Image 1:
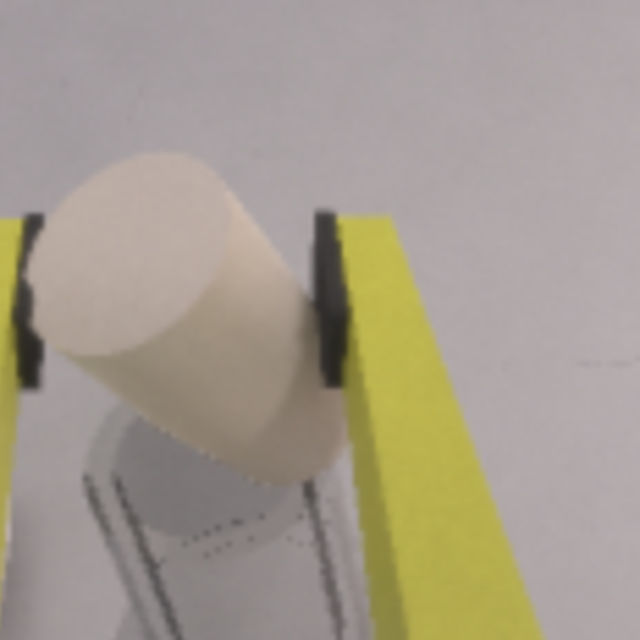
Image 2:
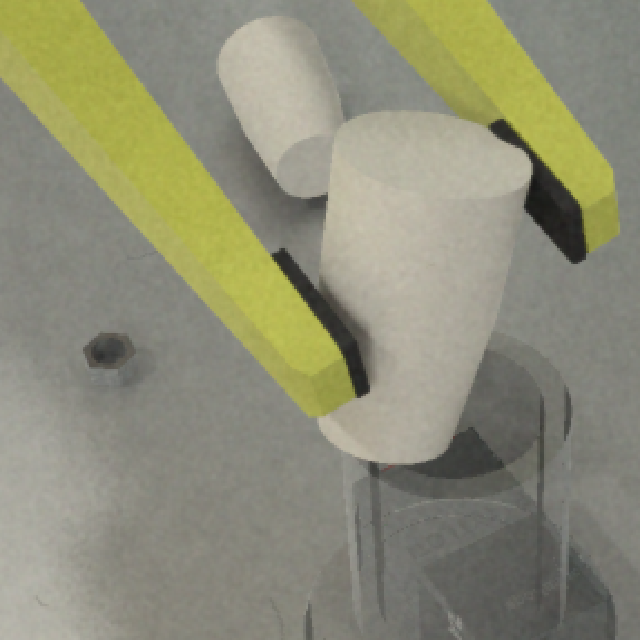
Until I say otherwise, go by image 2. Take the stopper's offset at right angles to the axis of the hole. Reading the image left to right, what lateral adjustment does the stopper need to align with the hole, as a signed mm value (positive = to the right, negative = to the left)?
+8.9 mm

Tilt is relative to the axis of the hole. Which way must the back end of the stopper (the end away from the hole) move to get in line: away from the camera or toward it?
Toward it

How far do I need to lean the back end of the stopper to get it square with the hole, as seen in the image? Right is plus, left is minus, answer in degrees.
-11°

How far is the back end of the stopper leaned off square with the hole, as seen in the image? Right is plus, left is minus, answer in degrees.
11°

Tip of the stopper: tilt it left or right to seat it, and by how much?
Right by 11°

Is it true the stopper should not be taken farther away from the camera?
No
